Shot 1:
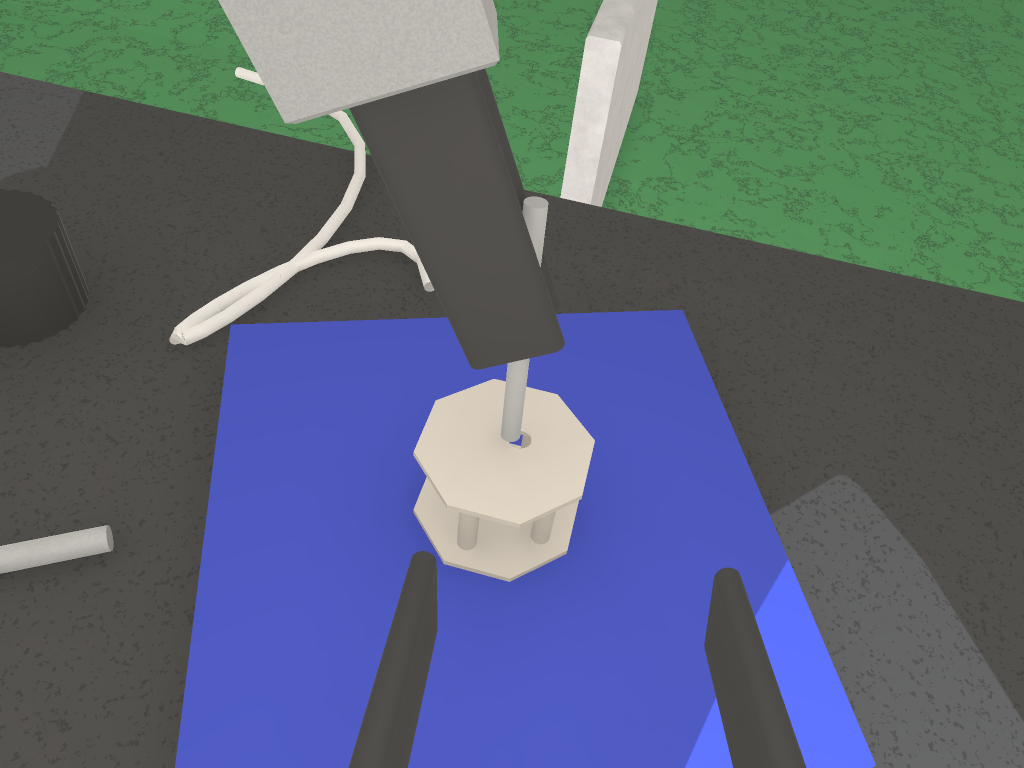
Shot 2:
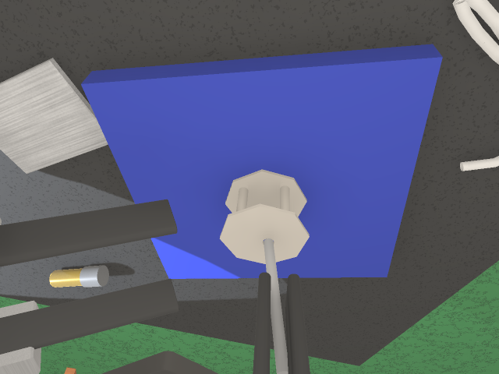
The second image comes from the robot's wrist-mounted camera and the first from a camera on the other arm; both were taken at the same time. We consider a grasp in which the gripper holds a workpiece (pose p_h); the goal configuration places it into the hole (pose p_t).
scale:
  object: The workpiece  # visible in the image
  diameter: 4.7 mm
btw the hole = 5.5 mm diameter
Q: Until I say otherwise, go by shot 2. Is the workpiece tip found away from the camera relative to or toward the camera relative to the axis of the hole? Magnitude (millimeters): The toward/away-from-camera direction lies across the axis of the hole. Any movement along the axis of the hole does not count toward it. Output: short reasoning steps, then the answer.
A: Shot 2: tip at (268, 241), hole at (268, 242)
Shot 1: tip at (510, 434), hole at (519, 438)
Let g be the gap along the axis, d the offset away from shot 2's camera, and s the offset to the right in shot 2
s ≈ 0.0 mm
In shot 2 it looks -0.4 mm out along the axis: 0.78 g + 0.63 d = -0.4
In shot 1 it looks -2.4 mm across the axis (right is positive): 0.98 d - 0.18 s = -2.4
Solving: g = 1.5 mm, d = -2.4 mm
Answer: Toward, 2.4 mm

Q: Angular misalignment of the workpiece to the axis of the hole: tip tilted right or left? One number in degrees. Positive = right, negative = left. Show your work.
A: Tip at (268, 241)
50 mm back along its center line: (279, 341)
If it were straight, that would be at (264, 341)
The difference has a component of 14.8 px right
At about 2.57 px/mm, that's 14.8 / 2.57 = 5.8 mm
Its tail end leans asin(5.8 / 50) = 7° that way, so its tip points left
Answer: -7

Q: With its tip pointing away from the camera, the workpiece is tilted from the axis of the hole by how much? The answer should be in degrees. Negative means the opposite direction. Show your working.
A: If it were straight, the workpiece would be seen about 51° from end-on
It's seen about 51° from end-on
Its tail end leans 51 - 51 = 0°
Answer: 0
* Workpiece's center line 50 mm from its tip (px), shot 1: (530, 256)
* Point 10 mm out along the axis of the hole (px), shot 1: (524, 411)
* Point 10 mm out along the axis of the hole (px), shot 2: (267, 259)
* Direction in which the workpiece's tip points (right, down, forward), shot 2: [-0.05, -0.68, 0.73]
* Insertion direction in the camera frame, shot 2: [0.06, -0.69, 0.73]
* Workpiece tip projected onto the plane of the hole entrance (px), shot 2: (268, 239)
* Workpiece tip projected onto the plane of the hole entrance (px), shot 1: (509, 438)
